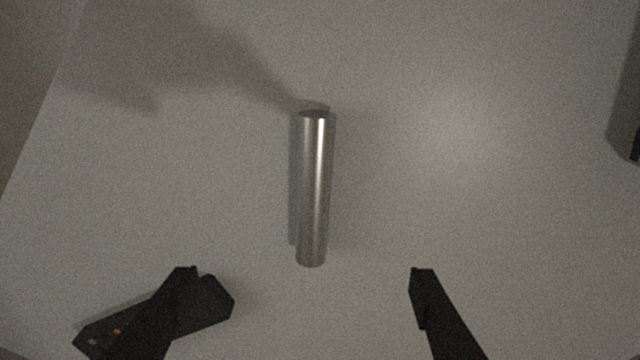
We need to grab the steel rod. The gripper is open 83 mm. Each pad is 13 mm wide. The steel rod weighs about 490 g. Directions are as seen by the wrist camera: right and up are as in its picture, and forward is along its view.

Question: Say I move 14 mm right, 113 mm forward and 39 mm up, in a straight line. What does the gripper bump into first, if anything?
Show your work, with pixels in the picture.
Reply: Path of the gripper's tip: (303, 278) to (330, 179)
Height above the table: 133 mm to 13 mm
Nothing is in the way.
Answer: Nothing

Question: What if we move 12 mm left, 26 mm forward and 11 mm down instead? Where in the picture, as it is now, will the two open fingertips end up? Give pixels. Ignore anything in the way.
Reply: (195, 283) and (368, 285)

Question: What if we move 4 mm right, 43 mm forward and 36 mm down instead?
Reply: (237, 321) and (394, 323)
